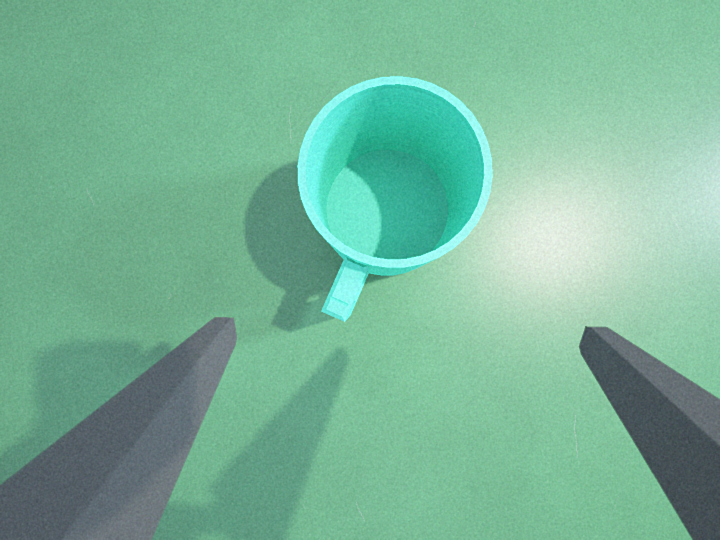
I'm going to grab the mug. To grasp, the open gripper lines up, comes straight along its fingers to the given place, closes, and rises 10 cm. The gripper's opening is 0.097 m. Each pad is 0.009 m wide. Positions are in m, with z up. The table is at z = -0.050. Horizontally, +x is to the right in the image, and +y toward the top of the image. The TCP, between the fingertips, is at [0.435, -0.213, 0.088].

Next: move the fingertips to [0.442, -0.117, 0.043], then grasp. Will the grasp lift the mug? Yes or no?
No
